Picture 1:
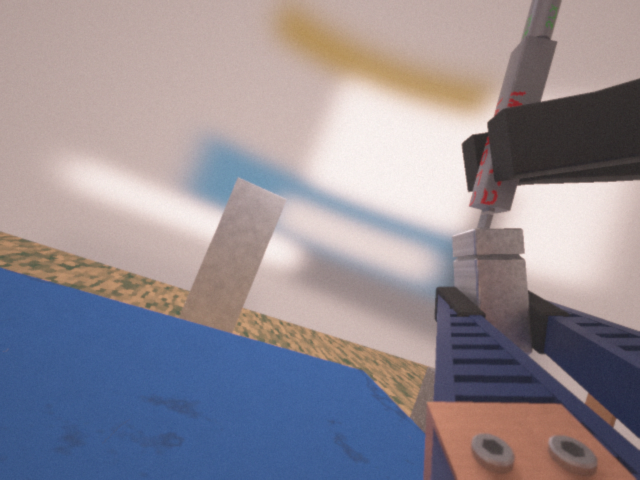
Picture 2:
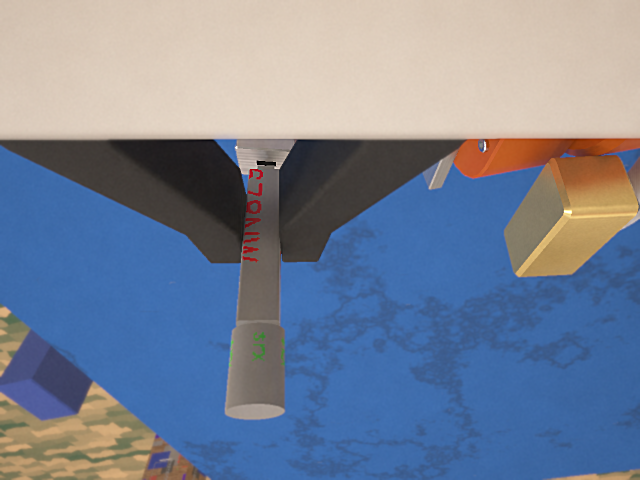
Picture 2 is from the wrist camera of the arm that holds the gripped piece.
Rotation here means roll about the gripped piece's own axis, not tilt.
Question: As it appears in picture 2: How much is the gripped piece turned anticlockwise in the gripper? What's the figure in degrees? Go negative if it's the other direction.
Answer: 0
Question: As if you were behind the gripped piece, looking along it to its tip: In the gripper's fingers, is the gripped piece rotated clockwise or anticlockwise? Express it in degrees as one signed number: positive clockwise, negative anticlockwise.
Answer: 0
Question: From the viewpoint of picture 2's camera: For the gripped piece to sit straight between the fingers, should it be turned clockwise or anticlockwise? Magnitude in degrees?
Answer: 0 degrees
